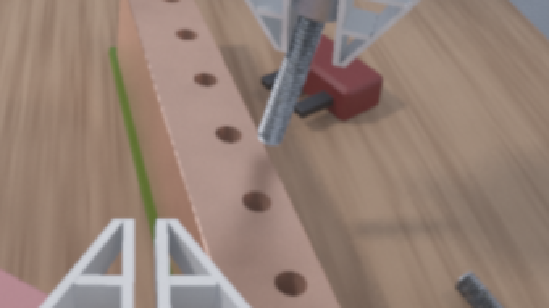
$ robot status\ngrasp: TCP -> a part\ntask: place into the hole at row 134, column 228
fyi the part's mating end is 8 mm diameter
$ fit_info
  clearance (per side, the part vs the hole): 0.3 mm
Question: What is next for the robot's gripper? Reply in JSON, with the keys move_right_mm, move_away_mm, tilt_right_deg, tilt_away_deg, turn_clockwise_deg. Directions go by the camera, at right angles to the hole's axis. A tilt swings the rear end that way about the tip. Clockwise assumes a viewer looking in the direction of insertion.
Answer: {"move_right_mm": -12.6, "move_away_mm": 4.0, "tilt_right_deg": -5, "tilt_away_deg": 2, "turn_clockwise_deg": 0}
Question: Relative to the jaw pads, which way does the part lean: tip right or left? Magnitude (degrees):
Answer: left, 10°
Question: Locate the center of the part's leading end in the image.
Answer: [269, 138]
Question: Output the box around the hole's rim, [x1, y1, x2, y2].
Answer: [215, 125, 242, 143]
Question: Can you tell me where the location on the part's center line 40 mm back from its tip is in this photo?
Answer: [308, 30]
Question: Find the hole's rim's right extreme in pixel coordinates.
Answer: [242, 137]
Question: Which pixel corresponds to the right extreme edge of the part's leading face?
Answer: [281, 141]
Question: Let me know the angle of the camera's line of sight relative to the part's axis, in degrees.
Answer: 51°
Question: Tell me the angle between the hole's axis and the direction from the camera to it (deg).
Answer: 52°
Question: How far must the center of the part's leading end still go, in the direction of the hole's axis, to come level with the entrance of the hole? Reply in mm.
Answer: 5 mm
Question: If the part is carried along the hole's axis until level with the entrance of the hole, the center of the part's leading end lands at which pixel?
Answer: [266, 150]
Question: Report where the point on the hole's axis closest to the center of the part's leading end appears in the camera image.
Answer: [231, 122]
